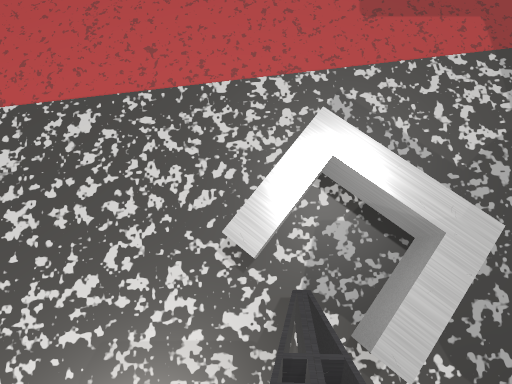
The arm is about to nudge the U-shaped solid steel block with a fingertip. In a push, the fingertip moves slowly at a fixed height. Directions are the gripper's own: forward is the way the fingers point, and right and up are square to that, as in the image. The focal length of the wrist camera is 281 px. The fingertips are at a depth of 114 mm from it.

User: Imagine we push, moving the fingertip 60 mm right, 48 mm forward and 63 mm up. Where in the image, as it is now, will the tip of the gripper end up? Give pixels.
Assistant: [426, 127]

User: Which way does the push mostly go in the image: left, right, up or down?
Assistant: up

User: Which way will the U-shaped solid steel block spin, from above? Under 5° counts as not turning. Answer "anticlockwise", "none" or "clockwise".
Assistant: none
